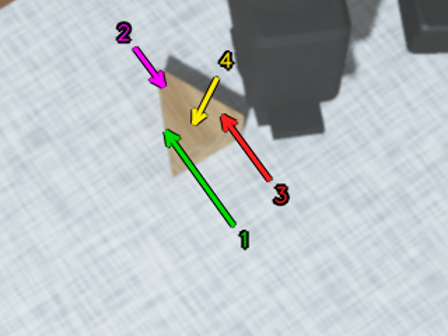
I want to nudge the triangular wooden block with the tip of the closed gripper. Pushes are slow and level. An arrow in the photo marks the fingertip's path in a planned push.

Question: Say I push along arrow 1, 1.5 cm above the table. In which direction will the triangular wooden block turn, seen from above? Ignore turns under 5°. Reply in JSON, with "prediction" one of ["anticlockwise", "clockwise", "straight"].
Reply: {"prediction": "clockwise"}
